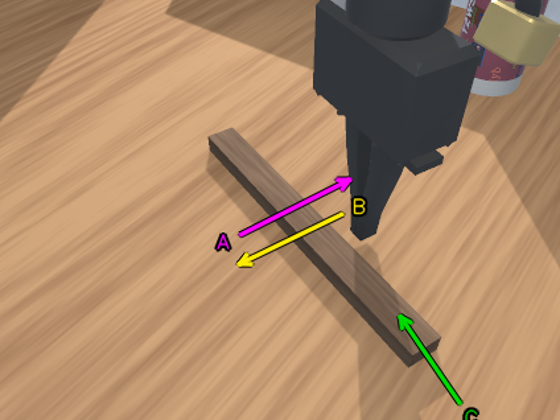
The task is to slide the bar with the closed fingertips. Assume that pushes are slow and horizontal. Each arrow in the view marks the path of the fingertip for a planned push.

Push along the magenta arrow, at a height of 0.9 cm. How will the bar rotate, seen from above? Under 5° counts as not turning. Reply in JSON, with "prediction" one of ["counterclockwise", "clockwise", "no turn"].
{"prediction": "clockwise"}

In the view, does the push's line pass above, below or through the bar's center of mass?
Above it

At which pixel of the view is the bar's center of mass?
(305, 227)

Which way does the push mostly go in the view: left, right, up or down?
right

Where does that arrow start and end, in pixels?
From (240, 234) to (349, 179)
